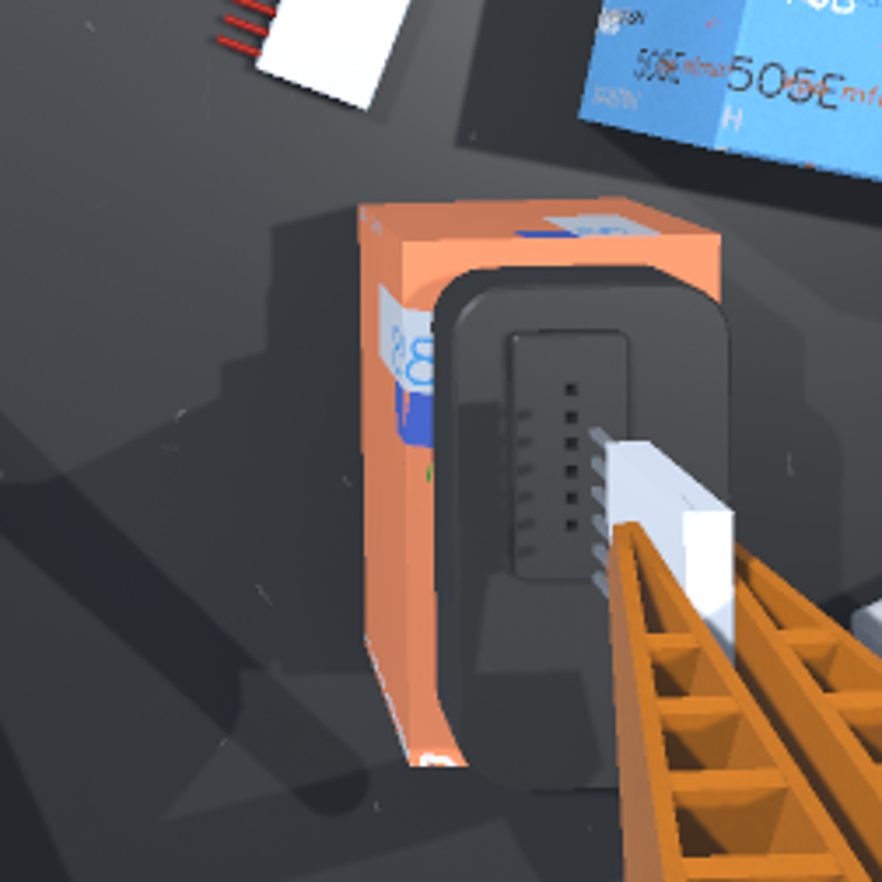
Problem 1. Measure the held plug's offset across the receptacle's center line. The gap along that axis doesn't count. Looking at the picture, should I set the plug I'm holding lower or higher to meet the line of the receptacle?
higher
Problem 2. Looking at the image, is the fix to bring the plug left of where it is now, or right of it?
The fix is to bring it right.
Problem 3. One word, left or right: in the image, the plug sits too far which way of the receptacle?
left
